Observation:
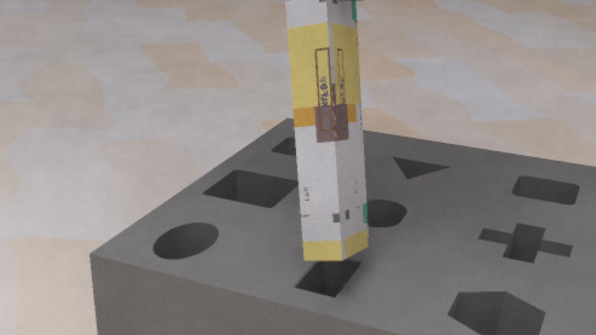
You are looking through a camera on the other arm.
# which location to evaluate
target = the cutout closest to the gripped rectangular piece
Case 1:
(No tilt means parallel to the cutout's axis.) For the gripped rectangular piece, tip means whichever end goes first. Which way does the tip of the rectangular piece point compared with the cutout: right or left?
Right

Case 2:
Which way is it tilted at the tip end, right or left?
right

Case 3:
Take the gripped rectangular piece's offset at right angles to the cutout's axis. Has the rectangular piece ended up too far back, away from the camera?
No

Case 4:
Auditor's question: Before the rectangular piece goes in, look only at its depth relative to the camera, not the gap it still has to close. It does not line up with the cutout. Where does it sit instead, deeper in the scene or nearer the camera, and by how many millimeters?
Nearer the camera, 6 mm

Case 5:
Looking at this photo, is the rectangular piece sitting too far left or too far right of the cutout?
It's sitting too far right.

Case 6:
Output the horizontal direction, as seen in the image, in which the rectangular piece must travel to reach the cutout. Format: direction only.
left

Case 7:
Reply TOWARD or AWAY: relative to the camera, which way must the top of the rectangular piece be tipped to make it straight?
TOWARD
